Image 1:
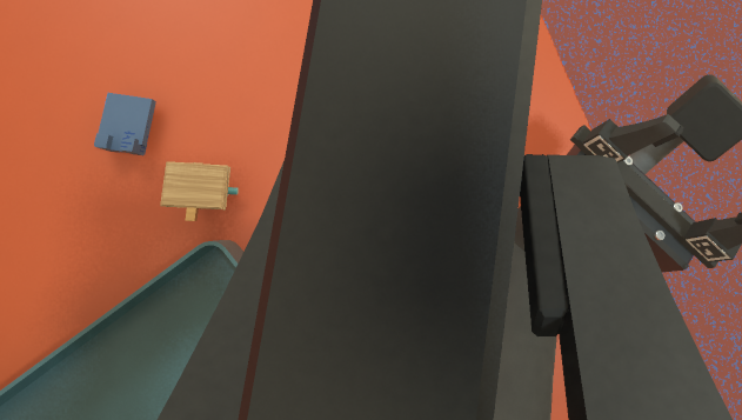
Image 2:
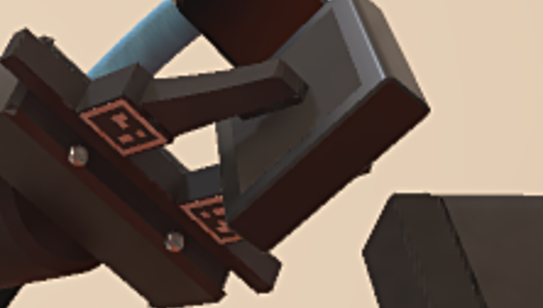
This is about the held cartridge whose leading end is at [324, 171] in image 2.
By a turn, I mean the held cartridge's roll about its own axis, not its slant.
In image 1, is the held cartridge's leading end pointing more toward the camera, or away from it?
Away
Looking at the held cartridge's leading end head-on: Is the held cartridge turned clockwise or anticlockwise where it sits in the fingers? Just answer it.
Anticlockwise
